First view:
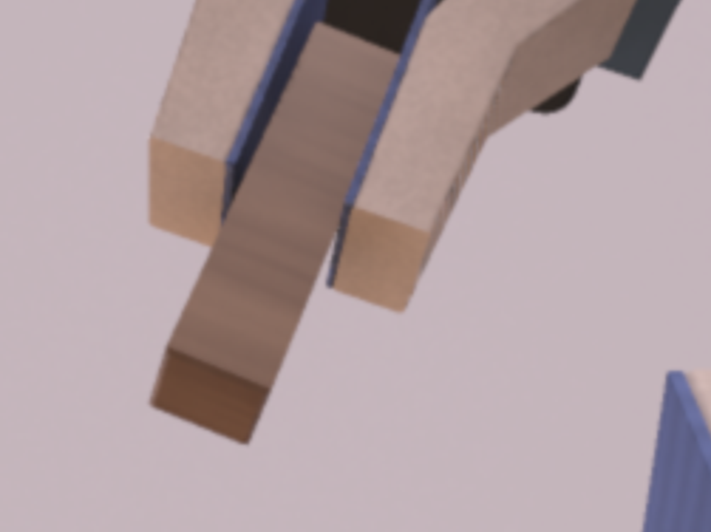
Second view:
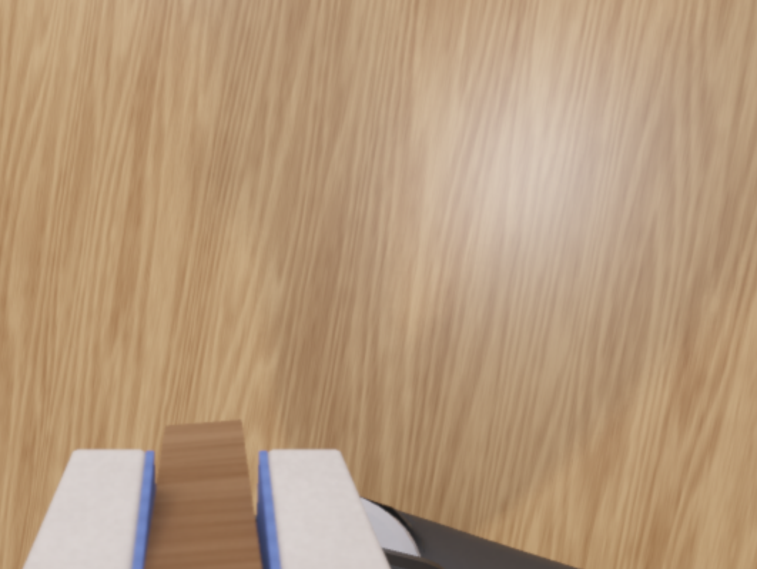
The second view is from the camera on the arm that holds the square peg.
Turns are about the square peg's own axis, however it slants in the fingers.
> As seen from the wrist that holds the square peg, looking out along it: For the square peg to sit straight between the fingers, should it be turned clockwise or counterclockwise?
clockwise
